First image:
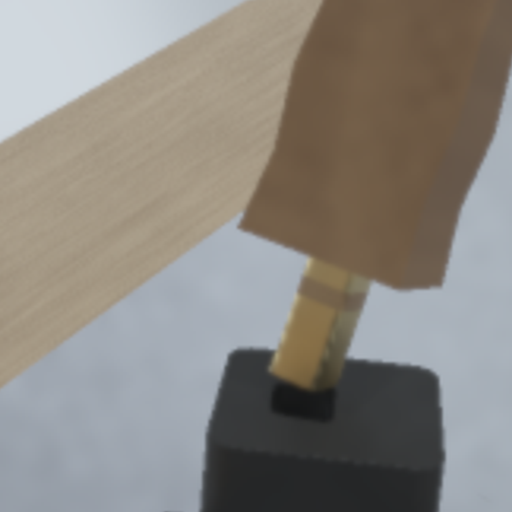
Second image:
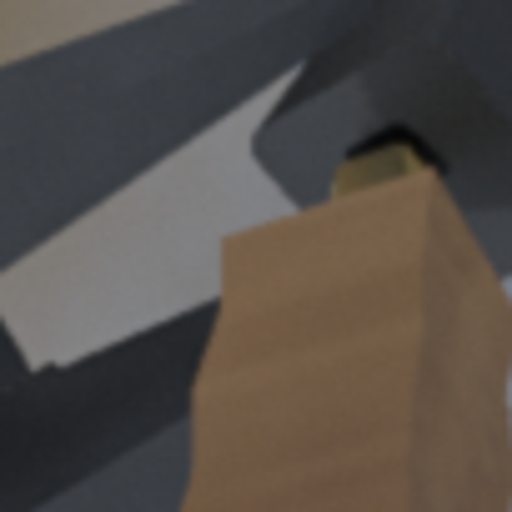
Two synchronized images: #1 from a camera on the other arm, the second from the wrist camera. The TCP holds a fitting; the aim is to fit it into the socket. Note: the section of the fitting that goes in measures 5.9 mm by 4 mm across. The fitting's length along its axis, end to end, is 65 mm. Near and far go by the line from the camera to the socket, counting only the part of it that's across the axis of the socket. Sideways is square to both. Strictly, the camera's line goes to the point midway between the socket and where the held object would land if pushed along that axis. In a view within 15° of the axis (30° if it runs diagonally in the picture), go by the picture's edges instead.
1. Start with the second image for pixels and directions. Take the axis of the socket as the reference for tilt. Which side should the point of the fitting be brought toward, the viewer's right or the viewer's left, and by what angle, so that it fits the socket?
The viewer's right, 17°

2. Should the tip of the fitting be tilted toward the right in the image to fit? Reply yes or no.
yes

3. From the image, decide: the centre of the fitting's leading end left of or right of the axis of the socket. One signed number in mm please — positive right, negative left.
-0.2

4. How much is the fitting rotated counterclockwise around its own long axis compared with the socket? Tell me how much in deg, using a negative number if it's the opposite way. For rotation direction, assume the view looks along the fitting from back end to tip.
-18

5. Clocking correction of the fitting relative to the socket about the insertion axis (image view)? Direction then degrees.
CCW 18 deg
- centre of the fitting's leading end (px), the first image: [302, 379]
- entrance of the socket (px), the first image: [303, 400]
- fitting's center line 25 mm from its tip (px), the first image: [413, 57]
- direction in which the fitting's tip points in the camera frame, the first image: [-0.33, 0.94, 0.03]
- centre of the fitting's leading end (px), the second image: [381, 176]
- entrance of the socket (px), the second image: [394, 163]
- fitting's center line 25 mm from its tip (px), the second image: [353, 477]
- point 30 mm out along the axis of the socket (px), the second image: [185, 493]
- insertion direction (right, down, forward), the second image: [0.39, -0.53, 0.75]
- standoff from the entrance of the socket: 1.7 mm
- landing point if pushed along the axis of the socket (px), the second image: [391, 160]
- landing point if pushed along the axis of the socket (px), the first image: [300, 400]
